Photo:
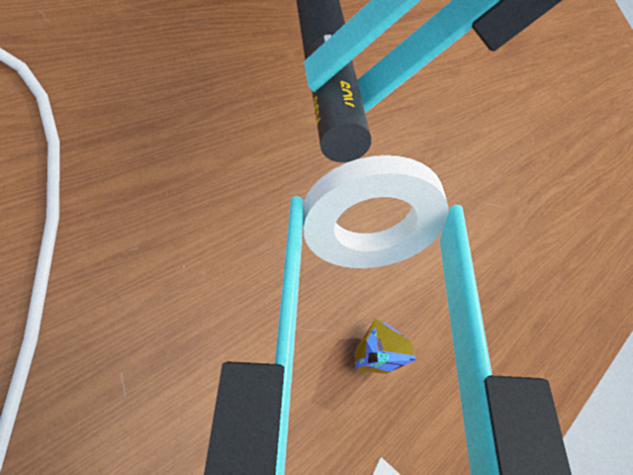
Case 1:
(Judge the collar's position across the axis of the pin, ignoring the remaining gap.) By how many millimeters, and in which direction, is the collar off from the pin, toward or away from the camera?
1.6 mm away from the camera

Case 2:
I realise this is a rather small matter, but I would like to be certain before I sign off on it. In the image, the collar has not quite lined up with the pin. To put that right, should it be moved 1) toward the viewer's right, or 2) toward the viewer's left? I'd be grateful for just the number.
2

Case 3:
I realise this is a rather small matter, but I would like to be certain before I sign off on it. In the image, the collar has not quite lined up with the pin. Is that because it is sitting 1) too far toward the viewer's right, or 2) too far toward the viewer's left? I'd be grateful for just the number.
1
